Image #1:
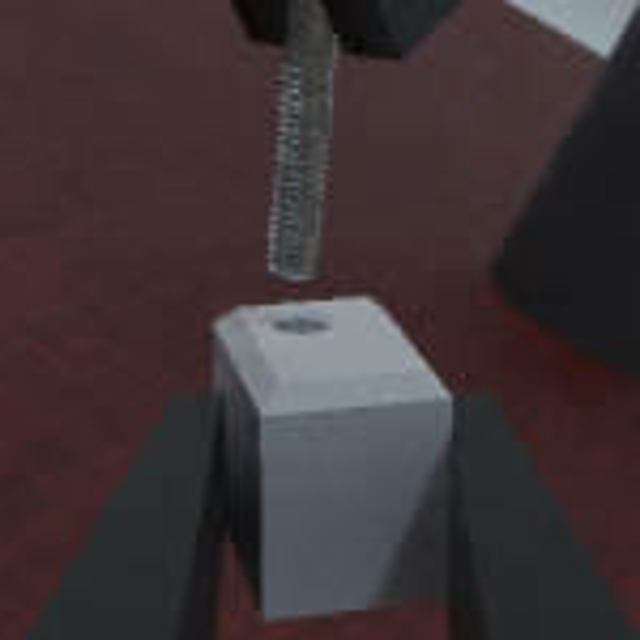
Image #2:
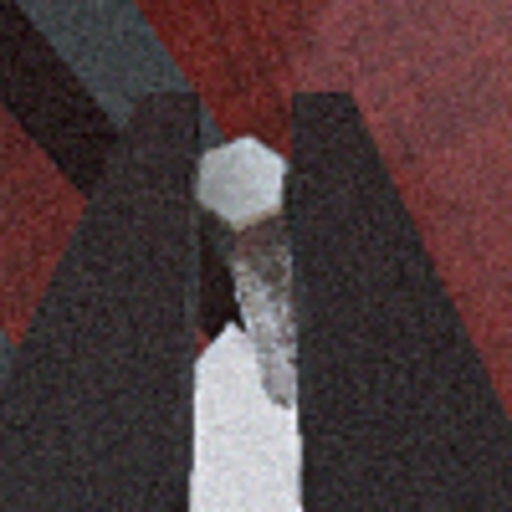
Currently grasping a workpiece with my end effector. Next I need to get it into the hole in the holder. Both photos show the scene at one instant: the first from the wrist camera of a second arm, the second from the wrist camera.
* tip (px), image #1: (291, 270)
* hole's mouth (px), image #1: (301, 321)
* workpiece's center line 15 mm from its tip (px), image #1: (304, 124)
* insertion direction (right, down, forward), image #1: [0.00, 0.98, 0.21]
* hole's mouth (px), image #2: (324, 480)
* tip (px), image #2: (288, 384)
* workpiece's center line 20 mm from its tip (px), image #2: (262, 274)
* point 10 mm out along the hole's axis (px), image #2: (324, 428)
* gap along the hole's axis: 7.6 mm
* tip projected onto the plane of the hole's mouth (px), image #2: (288, 424)
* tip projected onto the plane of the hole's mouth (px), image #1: (291, 344)

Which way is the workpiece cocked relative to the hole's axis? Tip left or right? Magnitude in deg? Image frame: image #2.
6 degrees right

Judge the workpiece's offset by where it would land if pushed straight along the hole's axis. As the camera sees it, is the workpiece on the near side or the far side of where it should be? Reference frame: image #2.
the far side

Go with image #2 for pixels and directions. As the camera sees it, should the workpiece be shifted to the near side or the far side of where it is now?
the near side

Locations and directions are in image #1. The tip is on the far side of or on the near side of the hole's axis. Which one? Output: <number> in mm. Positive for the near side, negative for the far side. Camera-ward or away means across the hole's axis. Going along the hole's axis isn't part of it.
6.2

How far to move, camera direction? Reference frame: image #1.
6.2 mm away from the camera.

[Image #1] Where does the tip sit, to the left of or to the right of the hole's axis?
left
